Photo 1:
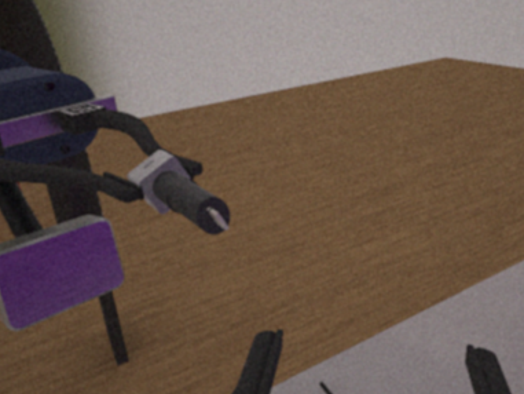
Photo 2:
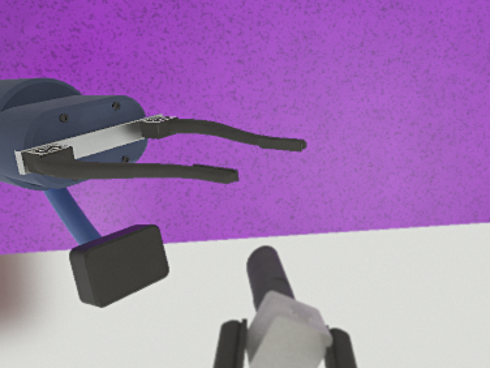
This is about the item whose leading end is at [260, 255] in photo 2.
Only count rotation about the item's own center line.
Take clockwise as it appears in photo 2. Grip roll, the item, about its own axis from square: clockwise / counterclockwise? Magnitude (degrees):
Clockwise, 24°

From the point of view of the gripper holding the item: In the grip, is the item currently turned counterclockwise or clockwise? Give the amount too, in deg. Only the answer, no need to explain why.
Clockwise, 24°

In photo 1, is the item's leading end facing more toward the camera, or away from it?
Toward

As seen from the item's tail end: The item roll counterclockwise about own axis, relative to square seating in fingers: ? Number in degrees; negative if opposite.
-24
